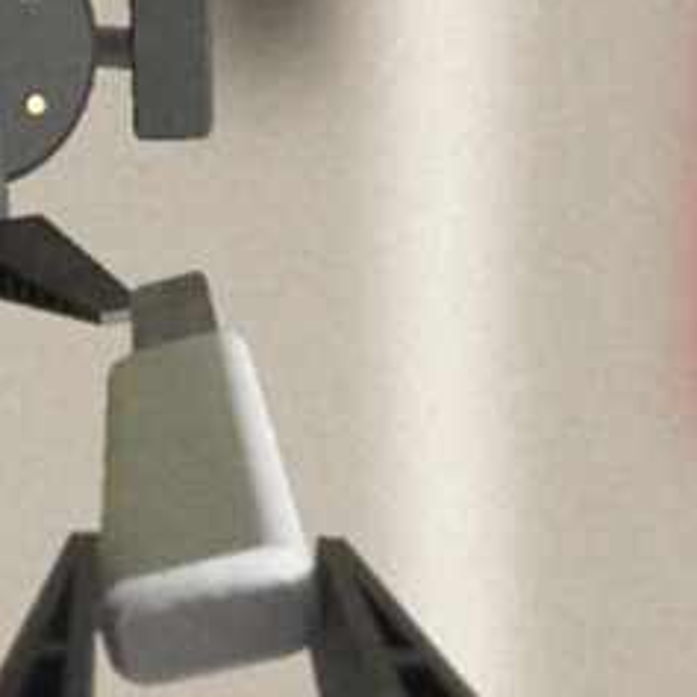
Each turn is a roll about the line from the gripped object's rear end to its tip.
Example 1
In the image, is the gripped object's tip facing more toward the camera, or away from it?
Away
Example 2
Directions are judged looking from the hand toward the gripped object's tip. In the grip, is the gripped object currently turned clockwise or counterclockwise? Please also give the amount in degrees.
Counterclockwise, 16.4°
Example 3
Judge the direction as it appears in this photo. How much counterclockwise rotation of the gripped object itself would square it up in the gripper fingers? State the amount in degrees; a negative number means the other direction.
-16.4
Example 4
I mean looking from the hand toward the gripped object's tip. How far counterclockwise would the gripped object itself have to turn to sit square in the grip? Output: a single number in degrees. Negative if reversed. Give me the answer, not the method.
-16.4
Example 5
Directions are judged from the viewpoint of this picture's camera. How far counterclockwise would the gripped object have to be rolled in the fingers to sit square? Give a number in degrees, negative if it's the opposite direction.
-16.4
